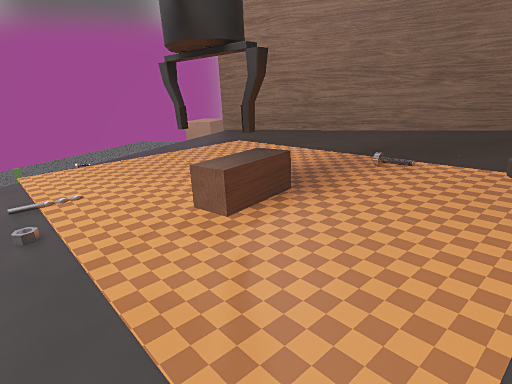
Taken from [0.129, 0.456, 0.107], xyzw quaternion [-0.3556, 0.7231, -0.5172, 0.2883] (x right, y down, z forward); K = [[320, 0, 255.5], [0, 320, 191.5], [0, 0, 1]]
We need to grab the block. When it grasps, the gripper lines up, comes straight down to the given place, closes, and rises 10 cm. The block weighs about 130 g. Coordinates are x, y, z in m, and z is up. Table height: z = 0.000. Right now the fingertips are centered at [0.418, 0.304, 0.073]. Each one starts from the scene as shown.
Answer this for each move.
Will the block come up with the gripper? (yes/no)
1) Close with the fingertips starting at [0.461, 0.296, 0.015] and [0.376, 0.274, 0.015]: yes
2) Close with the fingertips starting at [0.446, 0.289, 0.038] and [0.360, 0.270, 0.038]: yes
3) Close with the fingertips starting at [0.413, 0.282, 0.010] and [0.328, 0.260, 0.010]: no
